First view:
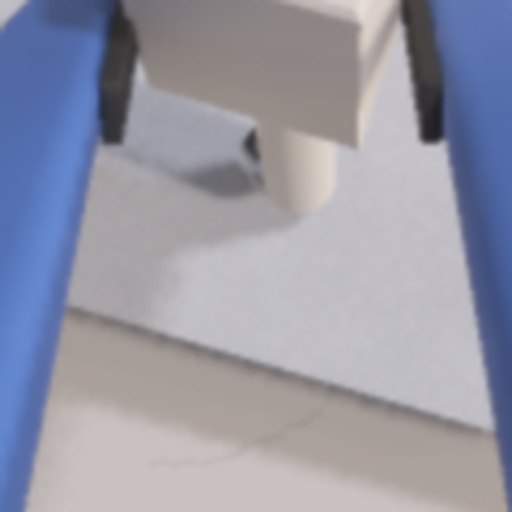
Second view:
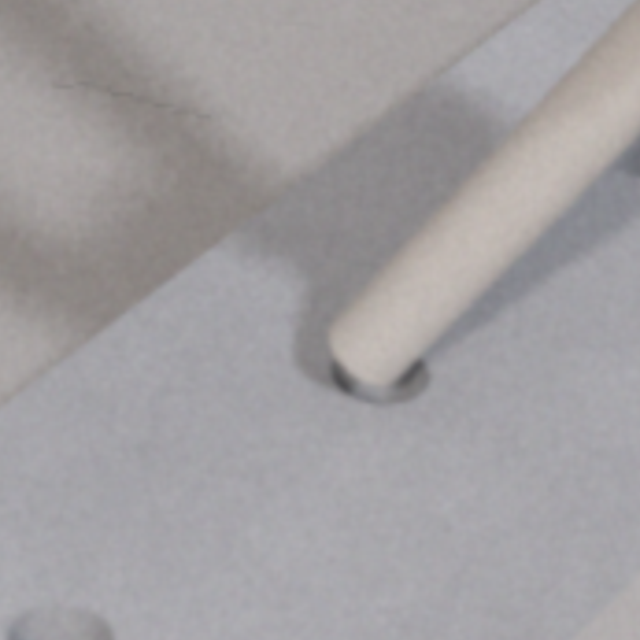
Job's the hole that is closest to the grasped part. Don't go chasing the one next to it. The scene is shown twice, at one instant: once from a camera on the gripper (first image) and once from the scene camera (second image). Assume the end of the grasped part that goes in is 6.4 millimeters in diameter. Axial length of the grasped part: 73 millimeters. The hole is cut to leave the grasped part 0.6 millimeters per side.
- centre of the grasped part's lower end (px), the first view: (299, 179)
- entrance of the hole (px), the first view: (281, 158)
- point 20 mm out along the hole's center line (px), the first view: (279, 225)
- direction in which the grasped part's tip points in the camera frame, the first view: [0.02, 0.30, 0.95]
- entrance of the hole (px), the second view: (380, 373)
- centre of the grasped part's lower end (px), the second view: (362, 352)
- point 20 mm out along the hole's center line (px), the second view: (410, 142)
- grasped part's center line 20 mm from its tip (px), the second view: (528, 180)
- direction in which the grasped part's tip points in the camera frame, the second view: [-0.50, 0.46, 0.74]
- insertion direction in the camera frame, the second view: [-0.03, 0.67, 0.74]
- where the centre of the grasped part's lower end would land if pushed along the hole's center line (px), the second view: (358, 382)
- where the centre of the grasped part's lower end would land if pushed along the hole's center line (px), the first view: (299, 170)

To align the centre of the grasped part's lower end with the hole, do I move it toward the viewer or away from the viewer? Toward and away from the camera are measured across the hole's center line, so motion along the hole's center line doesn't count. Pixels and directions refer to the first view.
toward

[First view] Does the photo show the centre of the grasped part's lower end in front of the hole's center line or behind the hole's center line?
behind

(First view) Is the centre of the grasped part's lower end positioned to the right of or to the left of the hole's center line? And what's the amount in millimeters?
2 mm right

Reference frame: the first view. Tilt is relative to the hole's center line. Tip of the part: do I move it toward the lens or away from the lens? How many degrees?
Toward the lens, 30°

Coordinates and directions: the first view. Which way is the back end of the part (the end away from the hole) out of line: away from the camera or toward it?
Toward it

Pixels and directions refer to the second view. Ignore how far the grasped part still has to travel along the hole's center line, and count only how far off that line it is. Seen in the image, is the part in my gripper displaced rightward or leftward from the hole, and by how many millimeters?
Leftward, 2 mm

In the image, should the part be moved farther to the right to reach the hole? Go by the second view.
Yes
